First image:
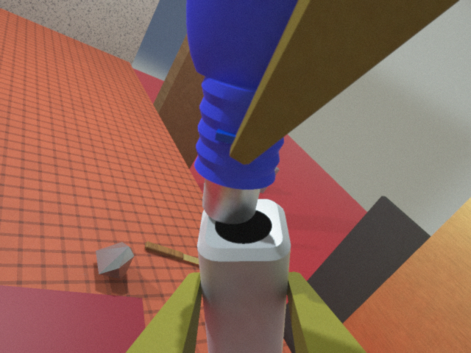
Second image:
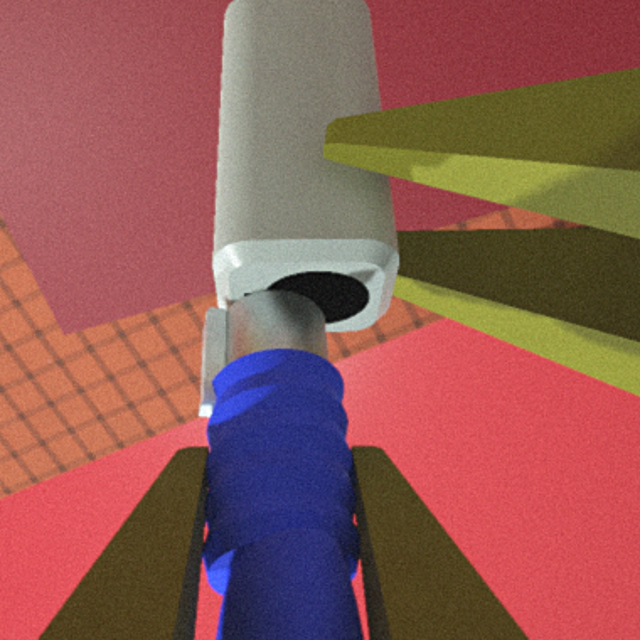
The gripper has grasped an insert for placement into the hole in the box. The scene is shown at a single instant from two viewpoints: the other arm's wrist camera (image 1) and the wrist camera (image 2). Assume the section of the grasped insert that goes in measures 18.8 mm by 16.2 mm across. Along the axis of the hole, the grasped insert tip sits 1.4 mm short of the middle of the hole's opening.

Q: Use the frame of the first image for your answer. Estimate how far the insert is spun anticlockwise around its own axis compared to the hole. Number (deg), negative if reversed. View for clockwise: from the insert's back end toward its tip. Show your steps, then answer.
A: Across its tip, its midline runs from (204, 201) to (253, 213)
Matched to the hole, that would run from (203, 204) to (253, 210)
So it's rolled about 12° clockwise
So: -12

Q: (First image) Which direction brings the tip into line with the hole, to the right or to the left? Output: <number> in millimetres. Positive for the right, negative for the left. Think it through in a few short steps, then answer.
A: Tip at (228, 207), hole at (243, 224)
Gap along the axis ≈ 1.4 mm
Pushed straight in, it lands at (228, 211)
Its miss has a component of 14.2 px to the left
Scale that way ≈ 3.38 px/mm
Offset = 14.2 / 3.38 = 4.2 mm
So: 4.2

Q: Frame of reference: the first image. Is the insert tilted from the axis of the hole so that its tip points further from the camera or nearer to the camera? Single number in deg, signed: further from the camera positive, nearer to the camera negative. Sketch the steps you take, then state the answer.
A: If it were straight, the insert would be seen about 55° from end-on
It's seen about 54° from end-on
Its back end leans 55 - 54 = 1° nearer to the camera, so its tip points further from the camera
So: 1

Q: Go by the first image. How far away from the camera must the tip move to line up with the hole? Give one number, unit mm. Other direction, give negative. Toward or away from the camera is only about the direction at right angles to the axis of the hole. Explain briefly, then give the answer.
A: The first image: tip at (228, 207), hole at (243, 224)
The second image: tip at (273, 321), hole at (315, 299)
Let g be the gap along the axis, d the offset away from the first image's camera, and s the offset to the right in the first image
s ≈ -4.2 mm
In the first image it looks 5.2 mm out along the axis: 0.79 g + 0.62 d + 0.02 s = 5.2
In the second image it looks -6.8 mm across the axis (right is positive): -1.0 d + 0.03 s = -6.8
Solving: g = 1.5 mm, d = 6.7 mm
So: -6.7

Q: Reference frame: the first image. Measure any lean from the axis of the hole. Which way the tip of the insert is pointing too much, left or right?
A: It points too much to the left.

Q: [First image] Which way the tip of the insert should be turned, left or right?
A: It should be turned to the right.
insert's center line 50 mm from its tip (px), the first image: (257, 30)
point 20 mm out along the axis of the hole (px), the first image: (242, 162)
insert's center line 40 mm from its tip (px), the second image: (282, 585)
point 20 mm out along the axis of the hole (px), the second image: (321, 425)
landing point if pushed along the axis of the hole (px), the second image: (273, 313)
